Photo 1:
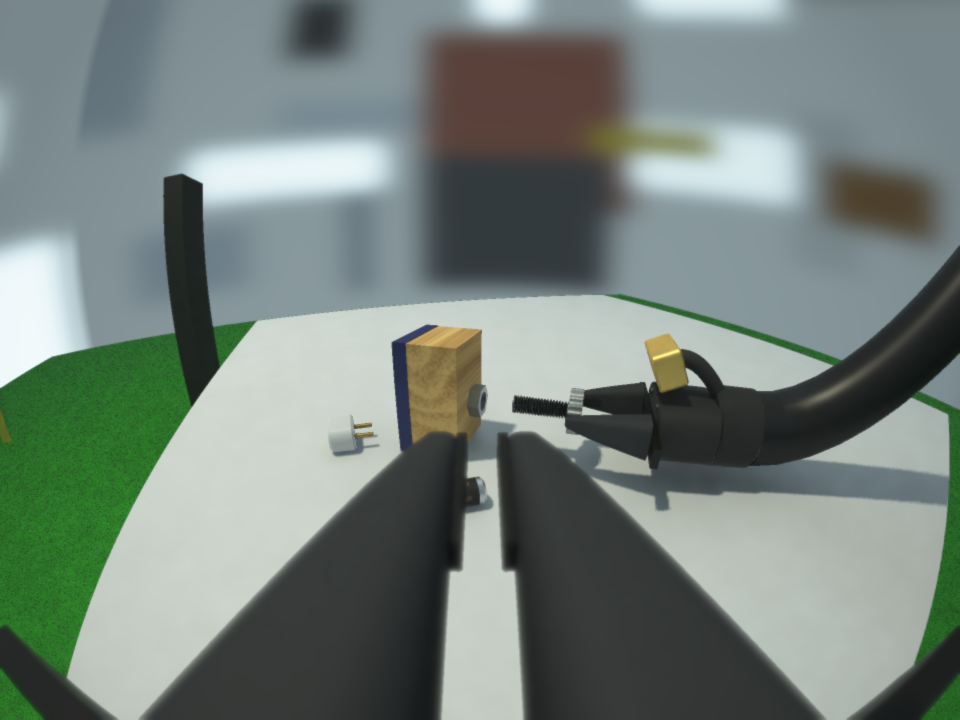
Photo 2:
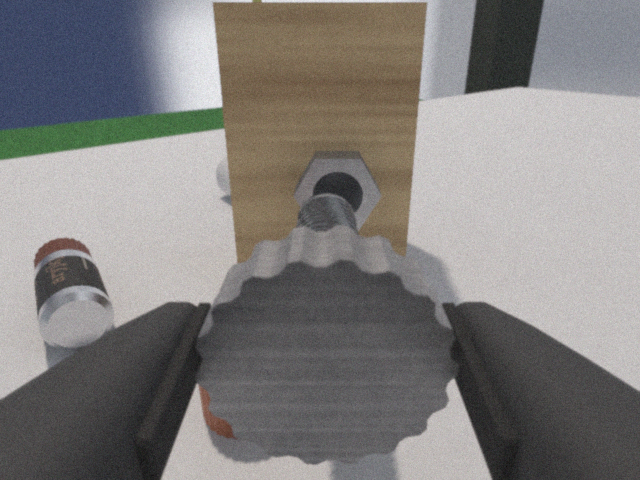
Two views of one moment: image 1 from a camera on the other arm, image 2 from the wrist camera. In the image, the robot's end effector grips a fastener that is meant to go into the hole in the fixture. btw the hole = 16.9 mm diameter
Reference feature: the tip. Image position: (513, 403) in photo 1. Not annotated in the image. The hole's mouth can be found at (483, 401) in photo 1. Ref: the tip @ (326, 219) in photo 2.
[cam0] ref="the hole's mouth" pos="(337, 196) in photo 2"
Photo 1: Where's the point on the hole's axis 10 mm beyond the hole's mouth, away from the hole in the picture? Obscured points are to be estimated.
(494, 402)
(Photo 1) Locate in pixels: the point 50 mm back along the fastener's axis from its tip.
(572, 411)
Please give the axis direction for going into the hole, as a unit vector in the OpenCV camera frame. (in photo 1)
[-0.95, -0.11, 0.28]
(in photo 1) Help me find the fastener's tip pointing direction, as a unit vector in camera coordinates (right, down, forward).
[-0.95, -0.11, 0.28]
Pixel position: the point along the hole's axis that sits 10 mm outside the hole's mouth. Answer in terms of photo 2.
(338, 207)
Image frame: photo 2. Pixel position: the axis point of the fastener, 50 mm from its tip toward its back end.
(326, 339)
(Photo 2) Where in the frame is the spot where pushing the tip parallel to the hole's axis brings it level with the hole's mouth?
(326, 186)
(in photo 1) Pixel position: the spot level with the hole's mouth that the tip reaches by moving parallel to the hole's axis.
(482, 399)
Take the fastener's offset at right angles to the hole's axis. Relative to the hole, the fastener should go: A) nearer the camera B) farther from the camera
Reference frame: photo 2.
B
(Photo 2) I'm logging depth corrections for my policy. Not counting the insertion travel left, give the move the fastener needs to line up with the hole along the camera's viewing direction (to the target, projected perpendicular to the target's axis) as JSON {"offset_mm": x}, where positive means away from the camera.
{"offset_mm": 4}
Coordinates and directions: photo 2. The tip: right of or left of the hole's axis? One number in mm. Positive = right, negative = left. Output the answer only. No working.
-4
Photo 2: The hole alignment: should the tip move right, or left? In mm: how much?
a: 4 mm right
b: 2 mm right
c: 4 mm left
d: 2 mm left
a
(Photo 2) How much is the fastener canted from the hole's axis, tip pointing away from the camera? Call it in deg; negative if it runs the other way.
0
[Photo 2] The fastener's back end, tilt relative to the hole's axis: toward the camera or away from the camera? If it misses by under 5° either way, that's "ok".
ok
